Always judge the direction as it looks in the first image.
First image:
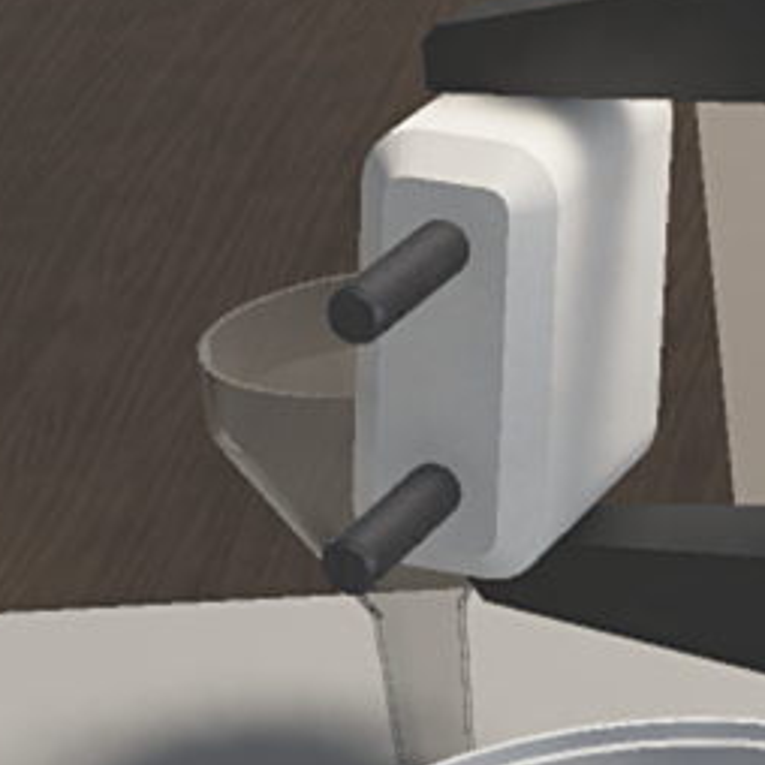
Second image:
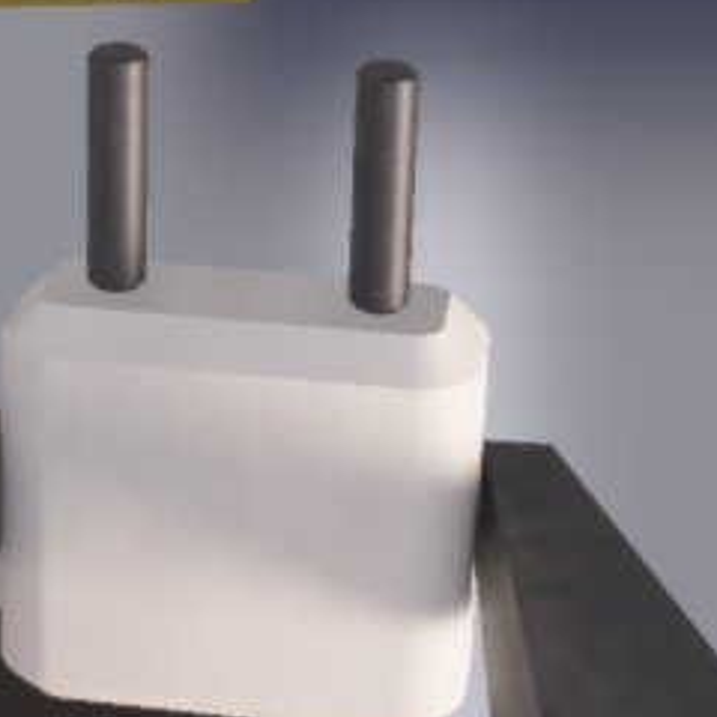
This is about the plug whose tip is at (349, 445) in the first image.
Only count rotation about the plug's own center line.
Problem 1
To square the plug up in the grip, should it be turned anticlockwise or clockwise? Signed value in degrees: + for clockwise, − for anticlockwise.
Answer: -8
